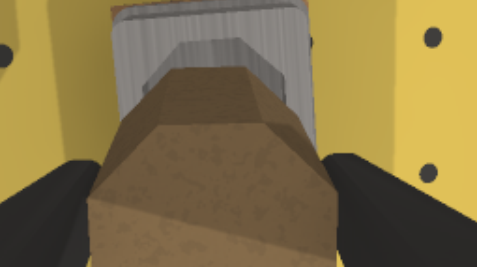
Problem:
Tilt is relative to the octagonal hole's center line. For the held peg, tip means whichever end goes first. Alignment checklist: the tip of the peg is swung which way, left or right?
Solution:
left
